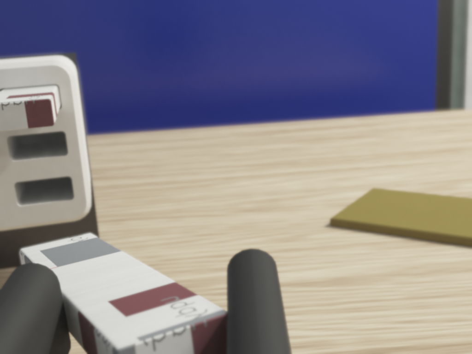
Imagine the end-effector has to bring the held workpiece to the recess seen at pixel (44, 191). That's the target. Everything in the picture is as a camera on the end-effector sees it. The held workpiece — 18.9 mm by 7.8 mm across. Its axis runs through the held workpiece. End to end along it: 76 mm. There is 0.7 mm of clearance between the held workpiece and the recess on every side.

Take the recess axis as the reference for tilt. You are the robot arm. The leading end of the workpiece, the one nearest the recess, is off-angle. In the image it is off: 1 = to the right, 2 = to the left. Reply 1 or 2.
2
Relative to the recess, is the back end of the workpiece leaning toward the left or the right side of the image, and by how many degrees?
Toward the right side, 16 degrees
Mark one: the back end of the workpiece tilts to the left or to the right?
right
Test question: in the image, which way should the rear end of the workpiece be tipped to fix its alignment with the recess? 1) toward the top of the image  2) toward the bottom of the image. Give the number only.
2
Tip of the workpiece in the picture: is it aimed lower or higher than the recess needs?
lower
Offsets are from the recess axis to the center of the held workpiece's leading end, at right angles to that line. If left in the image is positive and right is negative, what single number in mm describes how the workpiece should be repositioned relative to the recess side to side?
+7.6 mm
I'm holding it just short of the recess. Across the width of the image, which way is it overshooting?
To the right.
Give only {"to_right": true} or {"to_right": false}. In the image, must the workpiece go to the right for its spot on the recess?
{"to_right": false}
